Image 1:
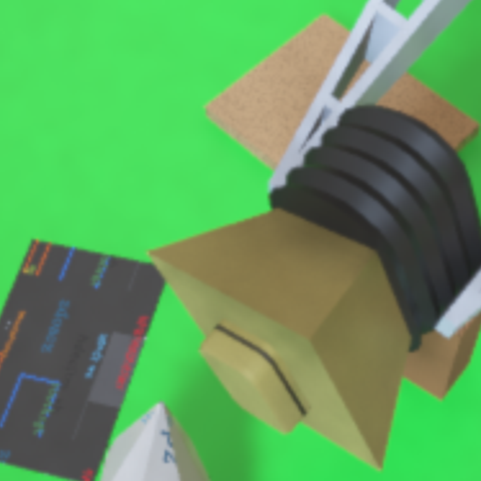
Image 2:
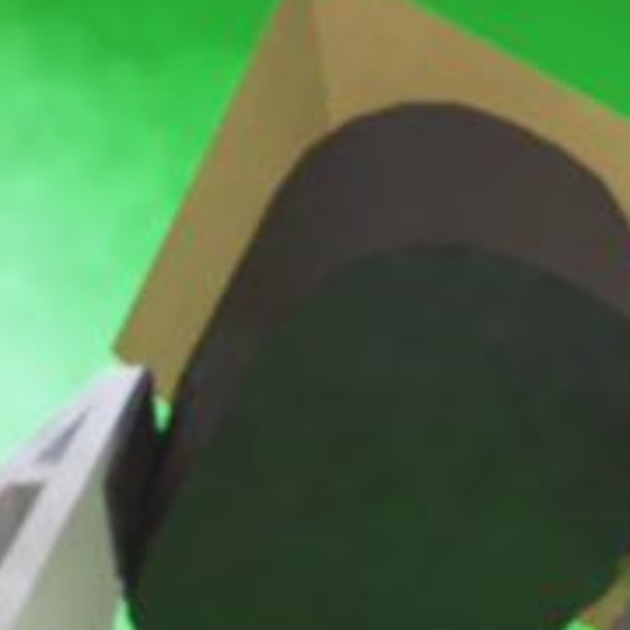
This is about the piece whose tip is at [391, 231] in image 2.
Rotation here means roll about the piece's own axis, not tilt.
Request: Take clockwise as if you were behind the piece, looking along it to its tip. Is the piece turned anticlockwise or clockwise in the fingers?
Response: clockwise
